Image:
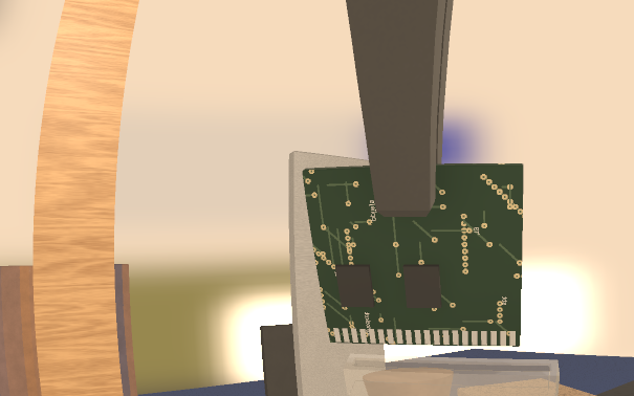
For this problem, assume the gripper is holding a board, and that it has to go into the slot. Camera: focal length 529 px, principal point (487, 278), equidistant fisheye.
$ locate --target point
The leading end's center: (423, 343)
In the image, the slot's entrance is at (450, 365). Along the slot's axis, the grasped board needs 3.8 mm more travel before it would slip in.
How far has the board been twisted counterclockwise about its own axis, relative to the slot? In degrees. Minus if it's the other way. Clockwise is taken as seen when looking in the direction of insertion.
0
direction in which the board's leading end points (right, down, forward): [0.01, 0.89, 0.46]
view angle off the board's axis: 56°

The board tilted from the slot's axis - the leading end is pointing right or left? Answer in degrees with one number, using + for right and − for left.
1
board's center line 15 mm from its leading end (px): (417, 281)

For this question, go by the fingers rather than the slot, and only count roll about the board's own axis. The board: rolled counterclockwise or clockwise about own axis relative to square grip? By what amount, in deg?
0°

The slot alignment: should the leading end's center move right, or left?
right
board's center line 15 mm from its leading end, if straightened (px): (418, 280)
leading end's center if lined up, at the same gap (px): (449, 350)
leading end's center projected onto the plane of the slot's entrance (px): (424, 358)

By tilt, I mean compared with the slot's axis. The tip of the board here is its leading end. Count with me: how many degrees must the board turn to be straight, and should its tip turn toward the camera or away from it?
3 degrees, toward the camera.

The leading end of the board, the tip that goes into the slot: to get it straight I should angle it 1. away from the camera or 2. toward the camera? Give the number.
2

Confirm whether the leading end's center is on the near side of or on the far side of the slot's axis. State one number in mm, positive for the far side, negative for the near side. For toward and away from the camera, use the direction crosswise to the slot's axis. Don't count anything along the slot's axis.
3.3

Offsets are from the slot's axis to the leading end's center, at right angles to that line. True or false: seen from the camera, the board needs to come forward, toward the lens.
True
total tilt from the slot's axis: 3°
